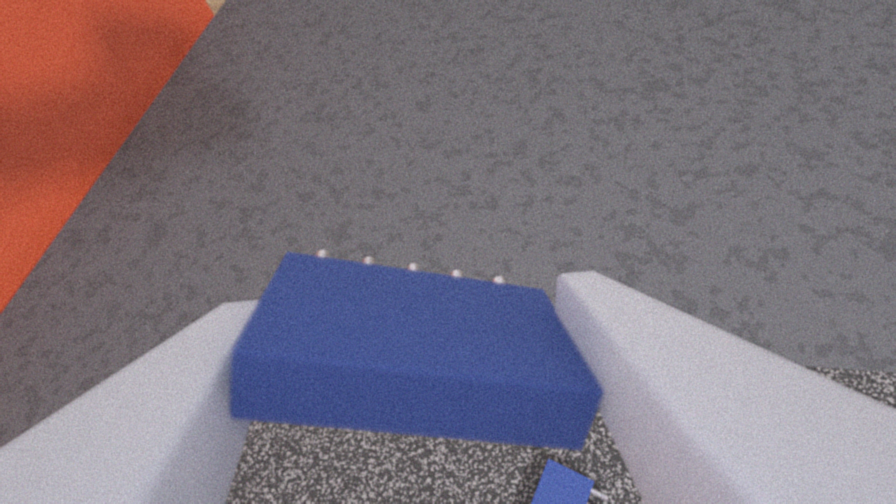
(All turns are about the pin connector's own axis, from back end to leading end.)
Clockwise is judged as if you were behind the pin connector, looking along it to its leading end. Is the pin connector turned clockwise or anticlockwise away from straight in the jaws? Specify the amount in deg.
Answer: 14° clockwise

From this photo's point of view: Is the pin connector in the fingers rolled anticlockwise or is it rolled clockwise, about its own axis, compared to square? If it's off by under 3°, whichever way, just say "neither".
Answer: Clockwise

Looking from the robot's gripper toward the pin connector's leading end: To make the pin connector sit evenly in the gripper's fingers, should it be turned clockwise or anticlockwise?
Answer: Anticlockwise
